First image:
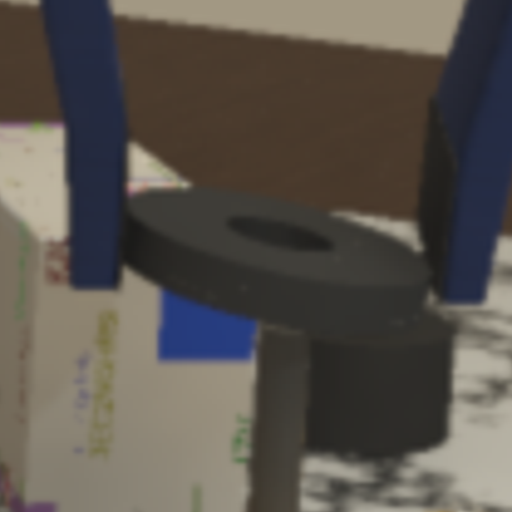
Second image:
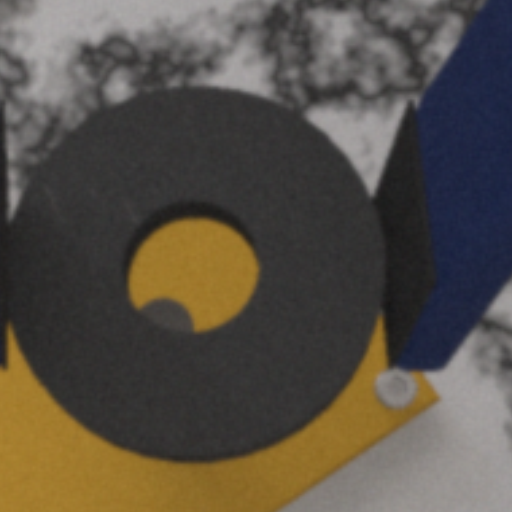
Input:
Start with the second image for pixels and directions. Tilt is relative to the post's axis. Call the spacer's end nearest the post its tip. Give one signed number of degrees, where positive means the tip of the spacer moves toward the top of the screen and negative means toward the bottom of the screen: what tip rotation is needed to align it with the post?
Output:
2
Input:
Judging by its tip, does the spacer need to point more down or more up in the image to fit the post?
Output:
up
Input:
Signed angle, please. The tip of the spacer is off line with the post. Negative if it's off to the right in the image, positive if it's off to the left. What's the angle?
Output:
-8°
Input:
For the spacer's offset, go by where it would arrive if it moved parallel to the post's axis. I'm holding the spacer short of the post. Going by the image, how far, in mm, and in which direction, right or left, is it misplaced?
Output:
3 mm, right
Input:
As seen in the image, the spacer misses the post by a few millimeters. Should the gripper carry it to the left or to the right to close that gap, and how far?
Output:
To the left, 3 mm
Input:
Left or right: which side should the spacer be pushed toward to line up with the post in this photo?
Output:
left
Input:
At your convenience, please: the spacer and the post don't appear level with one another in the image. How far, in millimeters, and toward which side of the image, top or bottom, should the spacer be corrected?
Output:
Toward the bottom, 4 mm
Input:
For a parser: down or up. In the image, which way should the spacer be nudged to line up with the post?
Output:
down
